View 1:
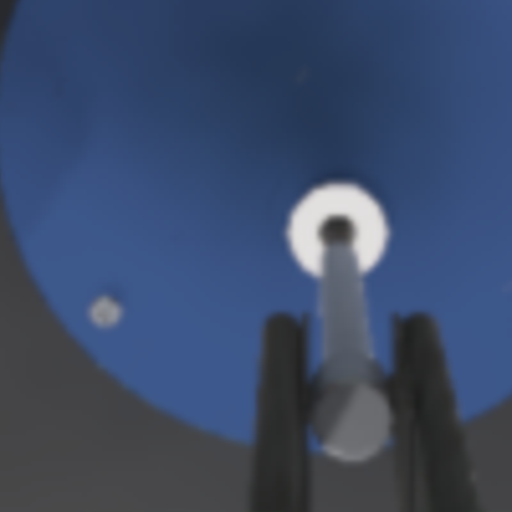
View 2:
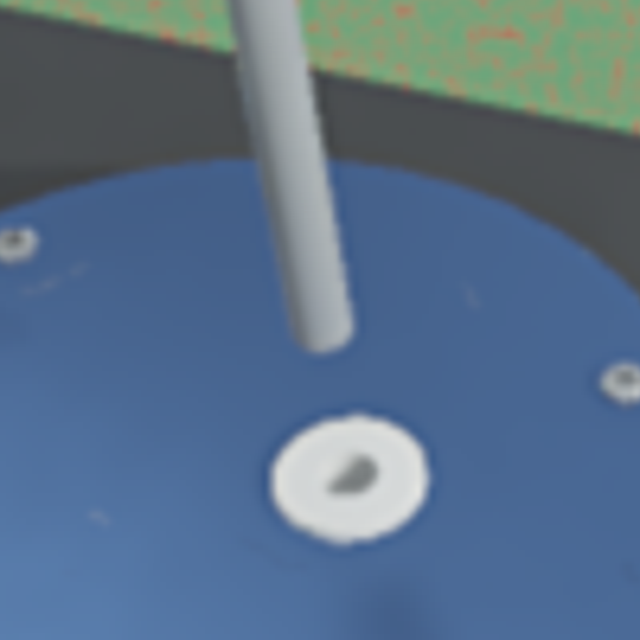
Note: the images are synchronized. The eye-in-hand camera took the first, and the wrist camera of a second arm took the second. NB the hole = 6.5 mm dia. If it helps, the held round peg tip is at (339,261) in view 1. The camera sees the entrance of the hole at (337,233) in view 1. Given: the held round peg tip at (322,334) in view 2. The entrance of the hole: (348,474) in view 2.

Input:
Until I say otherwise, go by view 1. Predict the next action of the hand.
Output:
It's lined up and straight, so push it straight in.
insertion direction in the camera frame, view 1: [0.00, -0.21, 0.98]
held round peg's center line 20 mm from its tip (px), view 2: (293,180)
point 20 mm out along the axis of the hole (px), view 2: (322,337)
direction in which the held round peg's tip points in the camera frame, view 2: [0.03, 0.66, 0.75]
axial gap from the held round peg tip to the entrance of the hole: 20.6 mm
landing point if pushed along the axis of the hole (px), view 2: (349,475)
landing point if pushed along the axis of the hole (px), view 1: (336,233)
